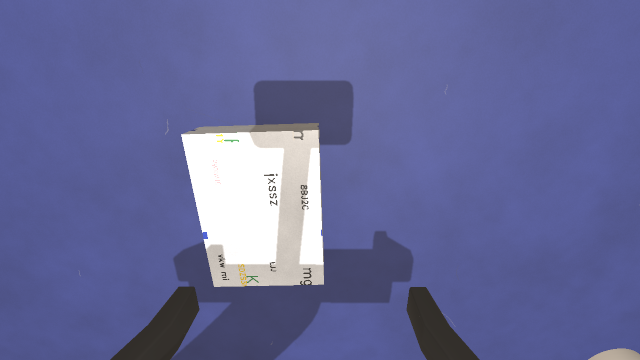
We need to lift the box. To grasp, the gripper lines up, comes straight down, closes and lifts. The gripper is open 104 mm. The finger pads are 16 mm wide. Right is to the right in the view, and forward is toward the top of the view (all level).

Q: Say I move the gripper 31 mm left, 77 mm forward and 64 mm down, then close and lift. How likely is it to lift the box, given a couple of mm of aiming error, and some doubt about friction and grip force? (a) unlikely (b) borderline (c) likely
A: b

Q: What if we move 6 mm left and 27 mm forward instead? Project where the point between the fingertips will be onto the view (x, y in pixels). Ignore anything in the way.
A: (287, 252)
